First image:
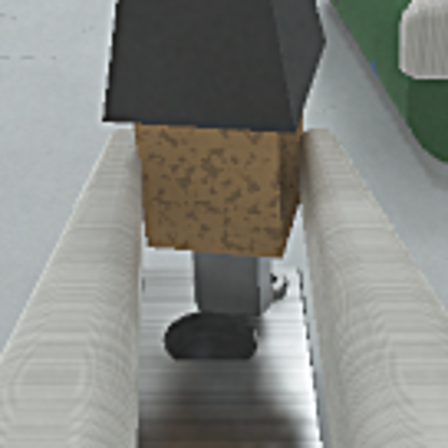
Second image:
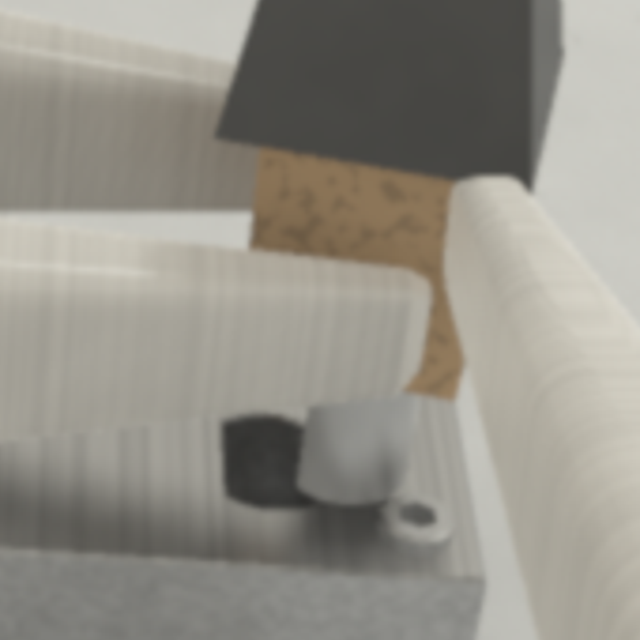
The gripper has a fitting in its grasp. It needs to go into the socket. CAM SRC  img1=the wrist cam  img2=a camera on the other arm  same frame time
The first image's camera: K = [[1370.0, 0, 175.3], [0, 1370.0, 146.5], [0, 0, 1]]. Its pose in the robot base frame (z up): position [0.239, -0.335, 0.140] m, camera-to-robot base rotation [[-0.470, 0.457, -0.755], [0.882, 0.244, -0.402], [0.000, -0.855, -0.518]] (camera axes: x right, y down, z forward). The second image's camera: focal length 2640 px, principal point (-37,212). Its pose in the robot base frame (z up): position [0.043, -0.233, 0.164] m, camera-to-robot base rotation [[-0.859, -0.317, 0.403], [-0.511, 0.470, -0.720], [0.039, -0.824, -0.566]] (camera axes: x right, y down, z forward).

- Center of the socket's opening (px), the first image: (211,340)
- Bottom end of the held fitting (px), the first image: (234,300)
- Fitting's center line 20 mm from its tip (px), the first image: (225,182)
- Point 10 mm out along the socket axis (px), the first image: (212,282)
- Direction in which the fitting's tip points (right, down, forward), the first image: [0.08, 0.85, 0.52]
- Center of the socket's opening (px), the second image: (270,460)
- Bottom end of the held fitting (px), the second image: (342,467)
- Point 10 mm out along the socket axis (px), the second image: (282,369)
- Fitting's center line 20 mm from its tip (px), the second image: (371,266)
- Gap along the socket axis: 2 mm
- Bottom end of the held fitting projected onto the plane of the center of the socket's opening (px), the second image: (339,489)
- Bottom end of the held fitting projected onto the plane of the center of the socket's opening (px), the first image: (233,314)
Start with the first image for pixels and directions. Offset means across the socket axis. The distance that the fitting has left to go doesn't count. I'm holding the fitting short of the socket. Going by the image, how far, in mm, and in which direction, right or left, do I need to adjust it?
3 mm, left
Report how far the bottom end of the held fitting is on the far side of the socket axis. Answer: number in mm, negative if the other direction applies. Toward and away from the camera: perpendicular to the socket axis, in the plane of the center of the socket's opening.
6
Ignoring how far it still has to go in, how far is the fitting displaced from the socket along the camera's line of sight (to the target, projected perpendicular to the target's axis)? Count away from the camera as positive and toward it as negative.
+6 mm
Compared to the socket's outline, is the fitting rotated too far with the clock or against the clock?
with
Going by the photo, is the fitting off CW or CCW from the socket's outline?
It's off 14.1° CW.
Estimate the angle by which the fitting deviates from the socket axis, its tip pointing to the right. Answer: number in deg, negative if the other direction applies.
4.4
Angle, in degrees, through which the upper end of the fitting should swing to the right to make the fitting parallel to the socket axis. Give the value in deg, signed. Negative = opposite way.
4.4
